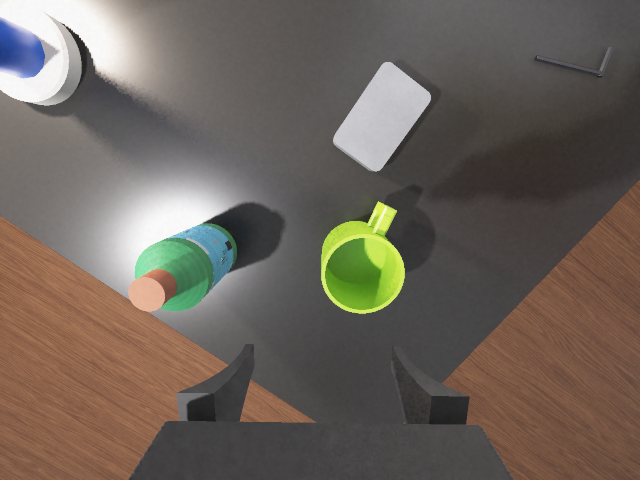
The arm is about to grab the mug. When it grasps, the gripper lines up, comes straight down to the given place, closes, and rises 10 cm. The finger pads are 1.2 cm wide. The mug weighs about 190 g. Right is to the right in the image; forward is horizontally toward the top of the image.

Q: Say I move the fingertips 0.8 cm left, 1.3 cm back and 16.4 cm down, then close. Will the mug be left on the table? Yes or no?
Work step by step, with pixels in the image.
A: Open fingertips: (282, 272) and (348, 273)
Their height above the table: 5.8 cm
Way in: clear.
The fingers overlap it by 1.8 cm from their tips.
Width at the pads: 0.4 cm
Once gripped, the pads press on it about 5° from head-on.
Weight: about 190 g
Center of mass: (360, 256), 4.1 cm horizontally from the middle of where it's gripped
The pads can hold that.
Answer: No

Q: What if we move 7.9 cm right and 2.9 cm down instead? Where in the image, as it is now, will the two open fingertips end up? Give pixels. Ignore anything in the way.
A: (402, 326) and (519, 327)

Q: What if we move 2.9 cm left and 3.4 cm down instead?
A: (217, 321) and (329, 322)
